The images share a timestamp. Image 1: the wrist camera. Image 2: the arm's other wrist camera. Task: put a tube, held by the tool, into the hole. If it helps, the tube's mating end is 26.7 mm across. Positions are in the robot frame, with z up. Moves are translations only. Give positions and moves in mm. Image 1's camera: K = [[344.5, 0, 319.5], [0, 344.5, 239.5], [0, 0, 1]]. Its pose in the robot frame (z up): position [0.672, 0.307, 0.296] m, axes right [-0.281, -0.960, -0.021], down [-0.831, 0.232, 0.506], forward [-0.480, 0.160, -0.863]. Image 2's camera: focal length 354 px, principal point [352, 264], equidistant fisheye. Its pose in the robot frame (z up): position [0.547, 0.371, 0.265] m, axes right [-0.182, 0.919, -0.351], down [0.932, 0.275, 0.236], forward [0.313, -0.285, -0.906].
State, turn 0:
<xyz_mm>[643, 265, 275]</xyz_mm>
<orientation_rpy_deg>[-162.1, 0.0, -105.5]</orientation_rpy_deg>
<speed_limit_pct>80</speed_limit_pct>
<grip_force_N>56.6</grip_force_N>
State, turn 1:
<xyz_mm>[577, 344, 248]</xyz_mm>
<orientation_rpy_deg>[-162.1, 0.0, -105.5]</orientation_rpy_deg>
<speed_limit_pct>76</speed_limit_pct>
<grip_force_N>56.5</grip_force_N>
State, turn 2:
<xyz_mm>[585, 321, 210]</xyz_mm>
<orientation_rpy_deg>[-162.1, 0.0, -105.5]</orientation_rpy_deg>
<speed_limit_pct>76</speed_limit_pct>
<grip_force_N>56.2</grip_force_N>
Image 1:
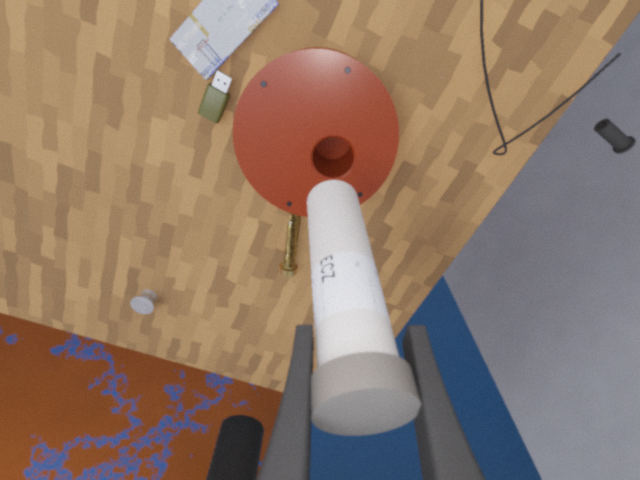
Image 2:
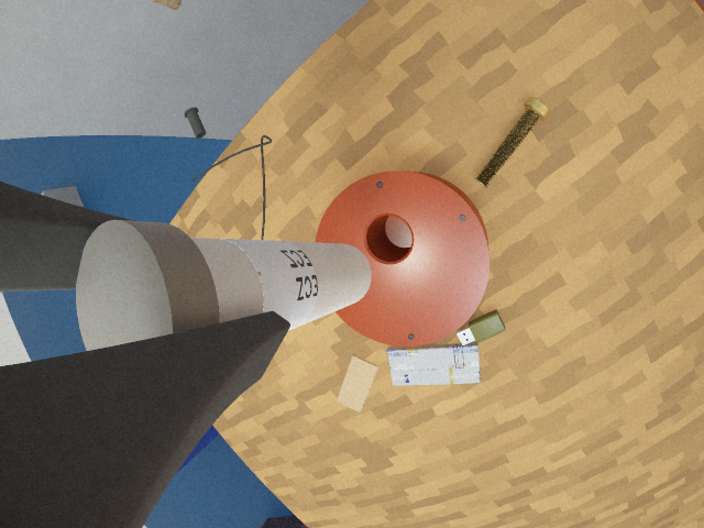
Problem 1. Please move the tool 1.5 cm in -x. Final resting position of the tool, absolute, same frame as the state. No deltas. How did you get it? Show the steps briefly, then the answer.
Now at [585, 321, 210]
Move by [-15, 0, 0]
x: 585 - 15 = 570
y: 321 + 0 = 321
z: 210 + 0 = 210
Answer: [570, 321, 210]
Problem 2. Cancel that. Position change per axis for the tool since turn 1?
[8, -23, -38]
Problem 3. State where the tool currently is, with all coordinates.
[585, 321, 210]
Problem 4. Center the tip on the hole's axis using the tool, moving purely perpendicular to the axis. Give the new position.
[583, 320, 210]
